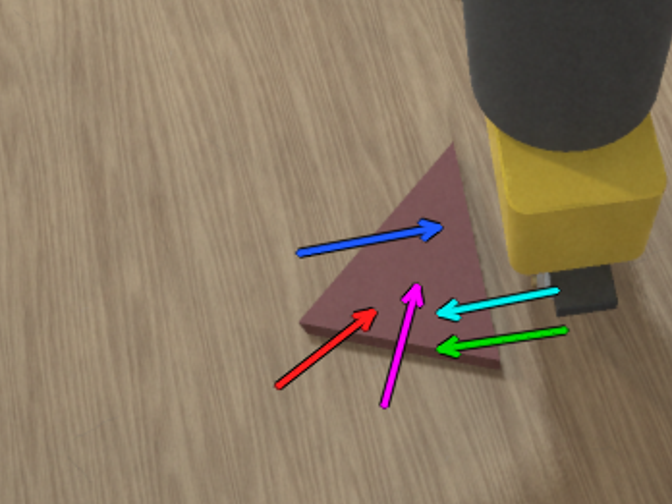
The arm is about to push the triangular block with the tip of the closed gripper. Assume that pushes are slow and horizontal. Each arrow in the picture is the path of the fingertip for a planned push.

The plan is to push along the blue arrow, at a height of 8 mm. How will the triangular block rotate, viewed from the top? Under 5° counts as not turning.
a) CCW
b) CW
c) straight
b
